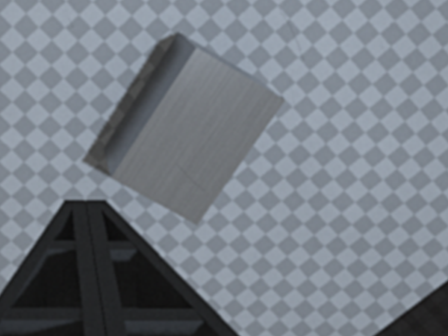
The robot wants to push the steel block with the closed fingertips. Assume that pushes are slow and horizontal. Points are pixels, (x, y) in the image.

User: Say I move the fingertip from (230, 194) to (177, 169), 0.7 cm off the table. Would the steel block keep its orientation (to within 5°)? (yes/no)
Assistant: no
